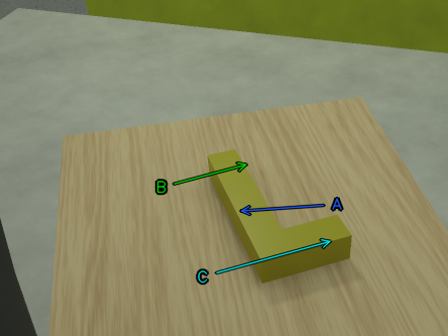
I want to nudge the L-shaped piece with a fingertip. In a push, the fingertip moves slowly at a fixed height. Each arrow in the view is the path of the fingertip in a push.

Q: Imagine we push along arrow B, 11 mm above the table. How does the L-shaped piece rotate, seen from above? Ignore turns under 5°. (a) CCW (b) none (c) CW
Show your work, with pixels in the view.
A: The push goes from [174, 183] to [245, 164].
In the view, it goes mostly right.
The center of mass is at [263, 218].
The push's line passes above the center of mass.
Pushing right, above the center of mass, turns it clockwise.
Answer: c
